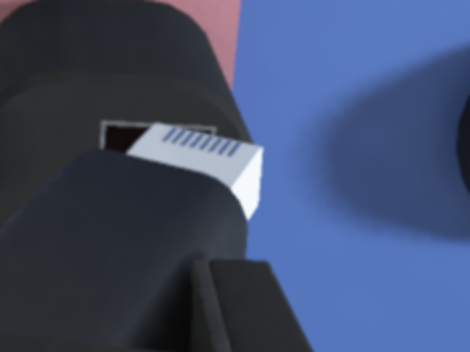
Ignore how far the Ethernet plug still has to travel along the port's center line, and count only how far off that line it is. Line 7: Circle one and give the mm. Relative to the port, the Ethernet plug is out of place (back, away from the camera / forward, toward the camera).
Forward, toward the camera, 3.2 mm

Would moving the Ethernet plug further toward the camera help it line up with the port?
No

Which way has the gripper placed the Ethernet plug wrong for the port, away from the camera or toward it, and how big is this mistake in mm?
Toward the camera, 3.2 mm.

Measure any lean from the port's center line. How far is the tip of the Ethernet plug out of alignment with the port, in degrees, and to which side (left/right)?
26 degrees, right

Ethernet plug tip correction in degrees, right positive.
-26

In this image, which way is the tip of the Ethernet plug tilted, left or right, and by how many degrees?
Right, 26 degrees

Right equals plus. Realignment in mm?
-5.2 mm

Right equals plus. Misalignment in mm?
5.2 mm
